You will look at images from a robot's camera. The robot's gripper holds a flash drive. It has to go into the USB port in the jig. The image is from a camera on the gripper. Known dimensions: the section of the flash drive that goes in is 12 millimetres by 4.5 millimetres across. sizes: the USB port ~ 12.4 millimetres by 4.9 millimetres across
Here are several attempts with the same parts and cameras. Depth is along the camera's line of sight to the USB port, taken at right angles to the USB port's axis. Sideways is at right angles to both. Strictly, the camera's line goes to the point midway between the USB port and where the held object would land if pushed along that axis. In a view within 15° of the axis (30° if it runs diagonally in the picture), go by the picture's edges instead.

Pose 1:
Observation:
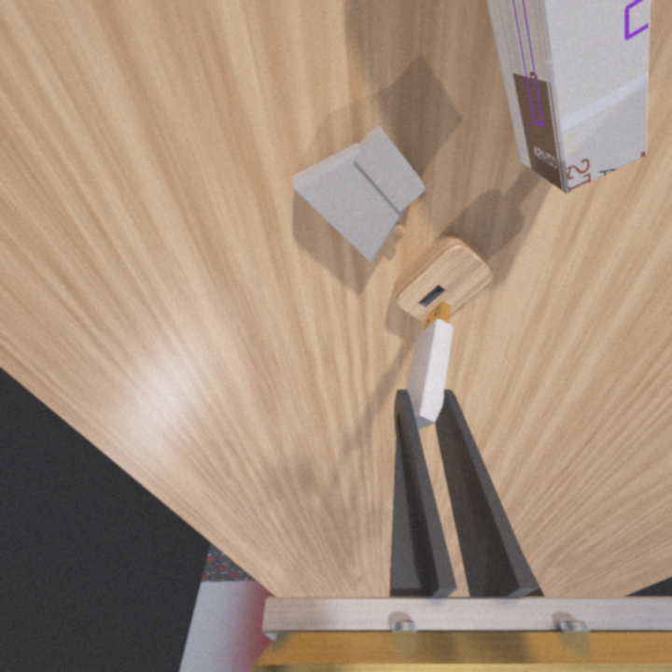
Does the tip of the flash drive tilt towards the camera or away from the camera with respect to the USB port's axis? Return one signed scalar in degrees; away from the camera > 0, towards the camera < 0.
-2
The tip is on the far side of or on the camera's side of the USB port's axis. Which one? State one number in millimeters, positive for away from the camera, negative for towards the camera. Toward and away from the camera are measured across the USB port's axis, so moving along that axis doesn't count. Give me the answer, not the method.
+2
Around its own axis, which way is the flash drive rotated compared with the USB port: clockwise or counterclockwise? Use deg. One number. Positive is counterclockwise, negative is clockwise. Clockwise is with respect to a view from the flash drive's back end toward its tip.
+14
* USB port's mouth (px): (431, 296)
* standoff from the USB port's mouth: 8 mm

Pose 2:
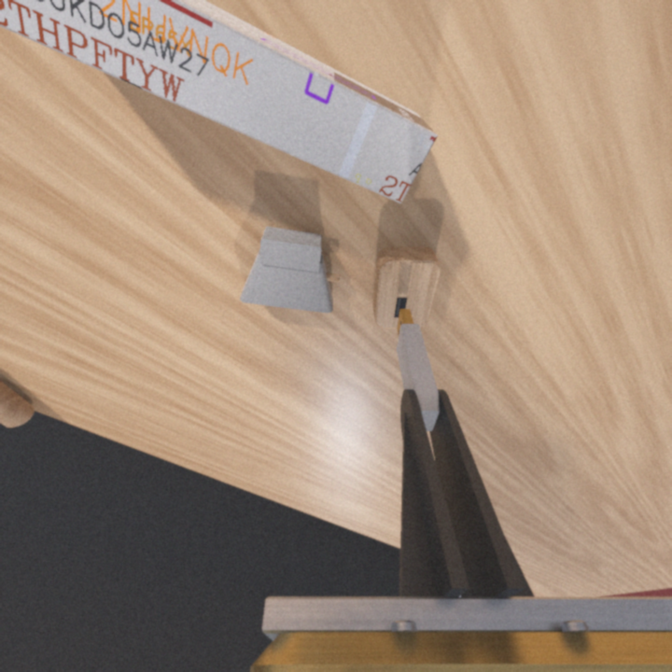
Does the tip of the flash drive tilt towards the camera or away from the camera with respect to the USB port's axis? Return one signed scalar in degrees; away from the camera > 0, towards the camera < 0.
0
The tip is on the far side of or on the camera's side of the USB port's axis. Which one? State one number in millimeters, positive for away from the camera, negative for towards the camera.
0
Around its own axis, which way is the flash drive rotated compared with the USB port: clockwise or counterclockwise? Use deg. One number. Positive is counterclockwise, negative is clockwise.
0
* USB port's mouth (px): (400, 307)
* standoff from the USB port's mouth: 8 mm

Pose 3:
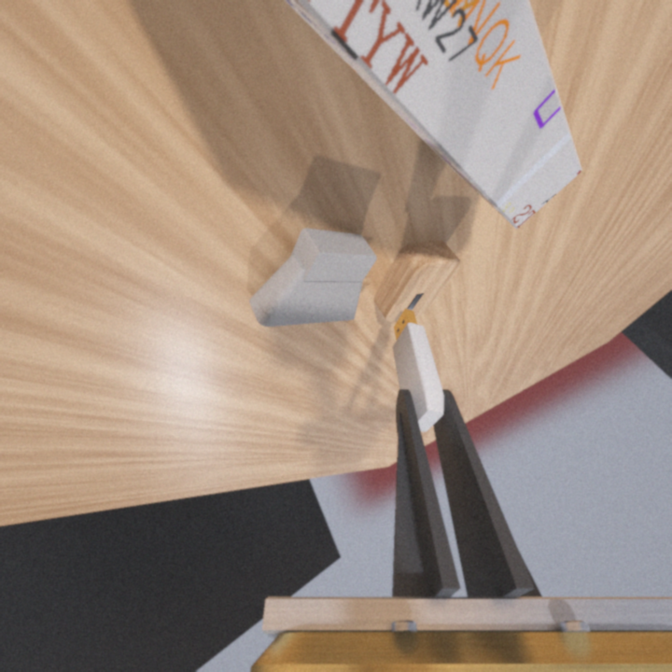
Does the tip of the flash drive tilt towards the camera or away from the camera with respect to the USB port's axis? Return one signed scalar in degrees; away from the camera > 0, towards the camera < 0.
+28
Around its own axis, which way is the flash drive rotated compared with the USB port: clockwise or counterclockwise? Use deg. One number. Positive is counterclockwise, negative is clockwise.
-4
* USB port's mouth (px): (414, 302)
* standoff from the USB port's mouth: 5 mm

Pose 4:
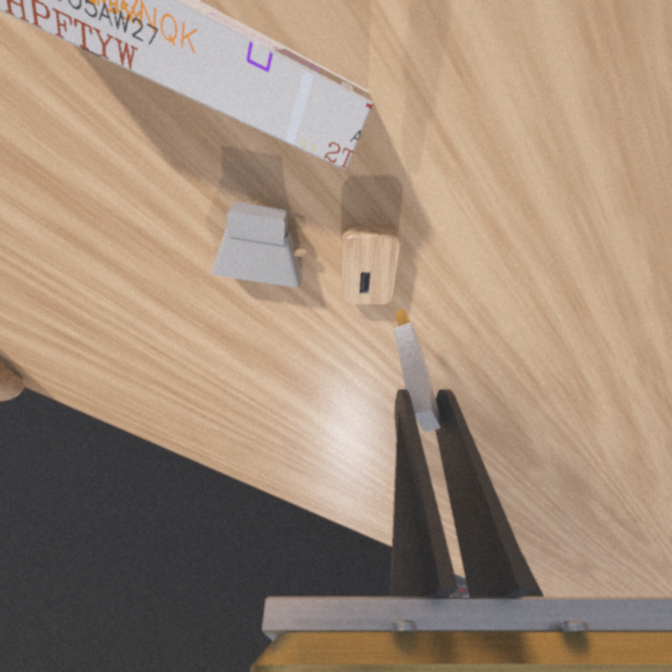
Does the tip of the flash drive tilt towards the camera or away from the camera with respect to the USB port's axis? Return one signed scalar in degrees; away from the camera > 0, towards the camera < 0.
-1
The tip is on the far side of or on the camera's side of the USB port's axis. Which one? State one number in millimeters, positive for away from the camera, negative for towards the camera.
+9
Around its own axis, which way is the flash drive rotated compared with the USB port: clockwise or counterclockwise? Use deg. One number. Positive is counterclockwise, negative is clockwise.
+26
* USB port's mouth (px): (364, 283)
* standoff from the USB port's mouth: 21 mm

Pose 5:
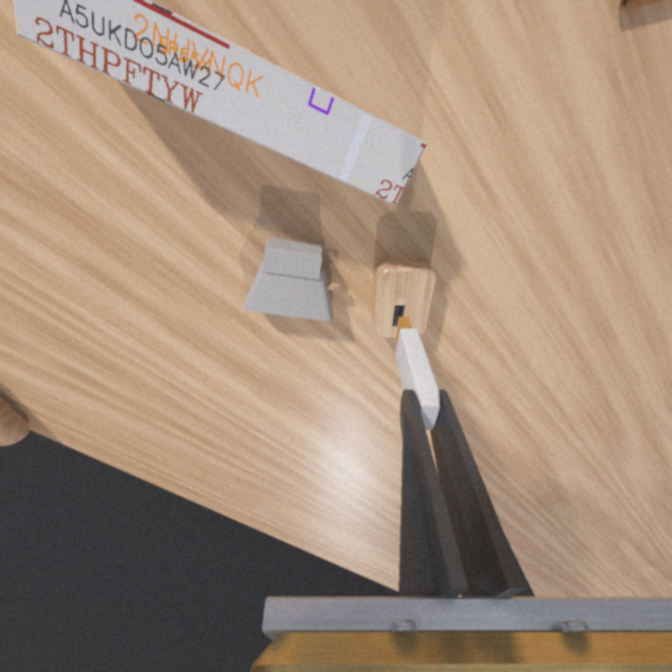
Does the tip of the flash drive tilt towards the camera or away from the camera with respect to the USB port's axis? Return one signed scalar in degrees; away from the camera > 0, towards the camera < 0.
0
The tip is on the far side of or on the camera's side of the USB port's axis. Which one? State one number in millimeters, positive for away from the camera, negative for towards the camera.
0
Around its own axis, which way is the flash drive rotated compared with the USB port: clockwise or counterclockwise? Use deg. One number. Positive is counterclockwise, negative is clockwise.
-2
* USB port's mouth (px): (398, 316)
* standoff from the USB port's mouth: 10 mm

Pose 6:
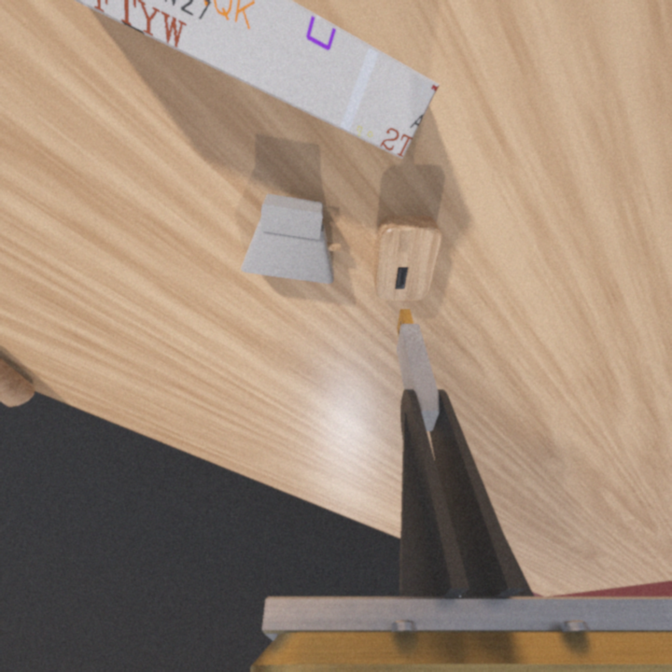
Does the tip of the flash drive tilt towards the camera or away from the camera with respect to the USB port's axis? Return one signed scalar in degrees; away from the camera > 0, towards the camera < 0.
0
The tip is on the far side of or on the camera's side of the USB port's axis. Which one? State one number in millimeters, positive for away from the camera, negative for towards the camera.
+10
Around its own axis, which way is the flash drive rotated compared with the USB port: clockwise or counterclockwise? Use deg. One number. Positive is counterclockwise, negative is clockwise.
0
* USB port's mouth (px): (401, 278)
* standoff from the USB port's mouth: 18 mm
